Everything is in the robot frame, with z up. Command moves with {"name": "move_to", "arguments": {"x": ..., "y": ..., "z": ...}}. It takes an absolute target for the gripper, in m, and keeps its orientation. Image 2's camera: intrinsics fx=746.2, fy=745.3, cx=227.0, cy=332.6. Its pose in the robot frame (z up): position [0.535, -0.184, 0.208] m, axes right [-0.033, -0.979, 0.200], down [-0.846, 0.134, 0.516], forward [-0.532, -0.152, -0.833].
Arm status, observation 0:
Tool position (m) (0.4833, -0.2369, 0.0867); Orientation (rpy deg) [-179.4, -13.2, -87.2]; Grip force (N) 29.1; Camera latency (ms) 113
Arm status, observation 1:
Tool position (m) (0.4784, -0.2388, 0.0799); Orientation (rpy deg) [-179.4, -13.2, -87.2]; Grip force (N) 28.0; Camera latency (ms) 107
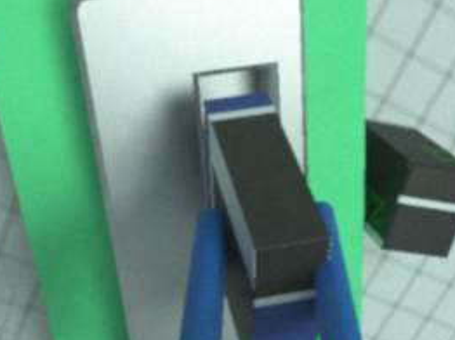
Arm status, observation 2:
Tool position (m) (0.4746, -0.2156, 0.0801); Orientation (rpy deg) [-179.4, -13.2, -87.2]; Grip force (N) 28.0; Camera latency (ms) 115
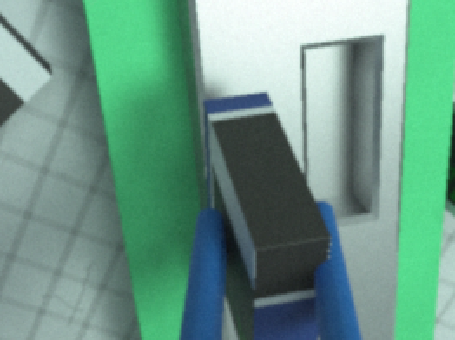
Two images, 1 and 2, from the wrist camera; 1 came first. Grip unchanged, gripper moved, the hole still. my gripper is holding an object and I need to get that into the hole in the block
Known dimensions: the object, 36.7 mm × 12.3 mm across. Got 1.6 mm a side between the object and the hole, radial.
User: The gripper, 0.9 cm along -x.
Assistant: {"name": "move_to", "arguments": {"x": 0.4656, "y": -0.2156, "z": 0.0801}}
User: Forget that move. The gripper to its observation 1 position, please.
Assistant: {"name": "move_to", "arguments": {"x": 0.4784, "y": -0.2388, "z": 0.0799}}
